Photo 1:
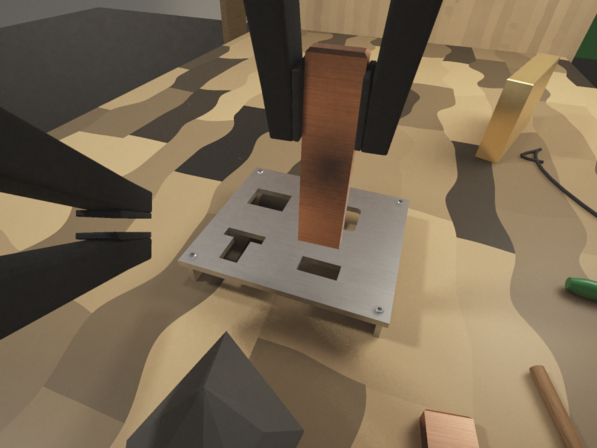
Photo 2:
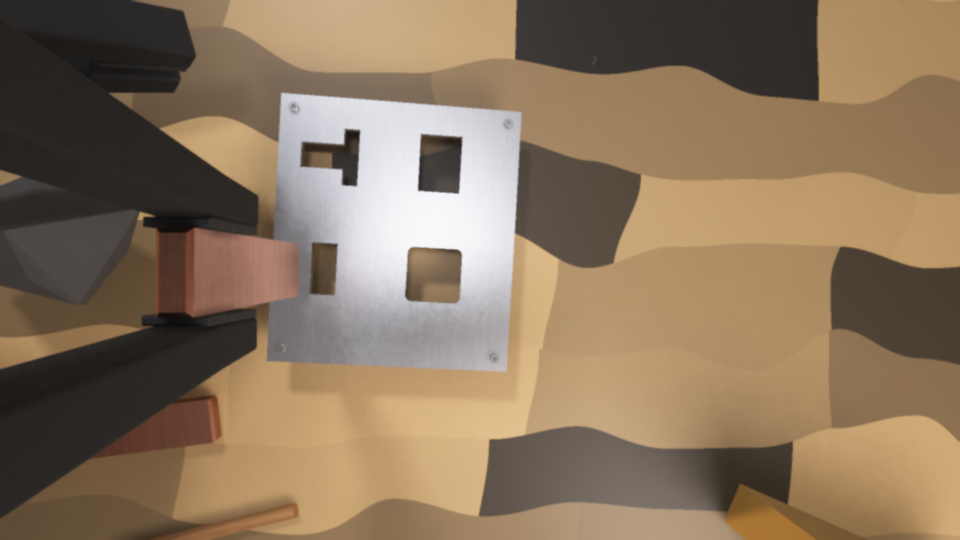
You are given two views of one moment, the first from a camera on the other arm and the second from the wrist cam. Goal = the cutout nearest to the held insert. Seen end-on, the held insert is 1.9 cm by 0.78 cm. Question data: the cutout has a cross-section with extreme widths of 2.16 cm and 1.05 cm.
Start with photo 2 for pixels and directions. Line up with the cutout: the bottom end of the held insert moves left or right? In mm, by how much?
Right, 6.8 mm
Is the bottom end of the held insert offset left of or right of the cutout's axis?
Left
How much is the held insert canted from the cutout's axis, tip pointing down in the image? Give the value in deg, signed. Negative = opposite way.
0
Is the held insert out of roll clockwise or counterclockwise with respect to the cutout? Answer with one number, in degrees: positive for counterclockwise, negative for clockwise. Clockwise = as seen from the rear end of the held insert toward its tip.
3
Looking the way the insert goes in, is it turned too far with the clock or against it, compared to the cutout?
Against it
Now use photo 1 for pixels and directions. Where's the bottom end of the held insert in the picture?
[319, 241]
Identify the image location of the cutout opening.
[319, 267]
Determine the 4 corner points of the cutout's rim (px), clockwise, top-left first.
[302, 255], [341, 266], [336, 280], [296, 269]
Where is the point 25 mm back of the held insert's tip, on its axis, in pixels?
[324, 197]
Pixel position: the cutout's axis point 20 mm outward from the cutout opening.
[321, 240]
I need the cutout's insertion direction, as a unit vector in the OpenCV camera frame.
[-0.03, 0.76, 0.65]
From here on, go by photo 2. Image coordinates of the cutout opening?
[323, 268]
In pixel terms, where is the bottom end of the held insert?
[288, 269]
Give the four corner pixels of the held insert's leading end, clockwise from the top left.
[280, 246], [296, 247], [295, 292], [280, 292]
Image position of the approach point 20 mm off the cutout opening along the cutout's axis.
[311, 269]
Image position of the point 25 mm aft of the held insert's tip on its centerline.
[264, 270]
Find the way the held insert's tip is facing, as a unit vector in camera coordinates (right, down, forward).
[-0.07, -0.01, 1.00]
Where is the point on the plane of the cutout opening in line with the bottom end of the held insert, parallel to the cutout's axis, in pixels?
[306, 269]
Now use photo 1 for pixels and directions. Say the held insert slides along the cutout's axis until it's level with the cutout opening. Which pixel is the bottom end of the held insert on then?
[316, 277]
